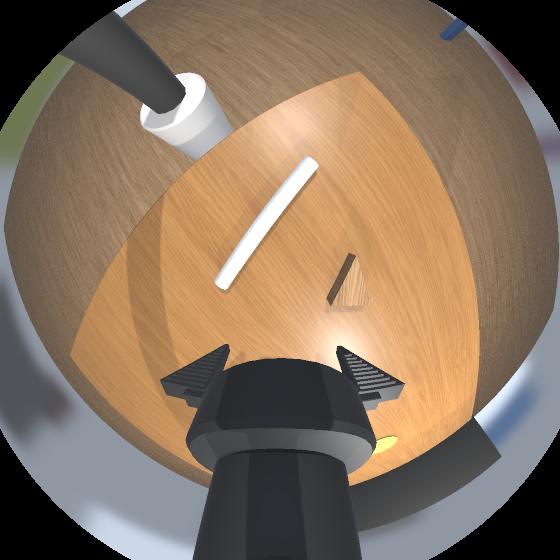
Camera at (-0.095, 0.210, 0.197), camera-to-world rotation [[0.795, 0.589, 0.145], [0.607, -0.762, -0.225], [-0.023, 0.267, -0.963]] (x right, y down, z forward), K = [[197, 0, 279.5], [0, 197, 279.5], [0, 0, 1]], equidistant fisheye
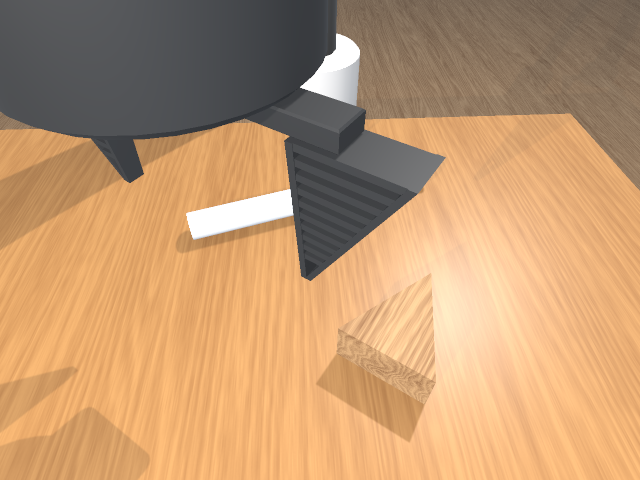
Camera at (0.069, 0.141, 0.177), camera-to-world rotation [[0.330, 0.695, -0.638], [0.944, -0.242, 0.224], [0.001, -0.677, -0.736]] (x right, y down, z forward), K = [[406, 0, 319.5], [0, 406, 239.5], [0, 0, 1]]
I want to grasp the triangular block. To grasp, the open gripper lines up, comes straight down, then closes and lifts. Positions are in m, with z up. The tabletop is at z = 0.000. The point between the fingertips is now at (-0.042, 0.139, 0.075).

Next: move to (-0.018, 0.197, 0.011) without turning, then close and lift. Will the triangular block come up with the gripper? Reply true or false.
true

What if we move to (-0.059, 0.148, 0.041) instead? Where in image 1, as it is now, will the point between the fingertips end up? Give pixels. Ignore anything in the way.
(274, 310)

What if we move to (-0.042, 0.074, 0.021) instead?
(247, 358)
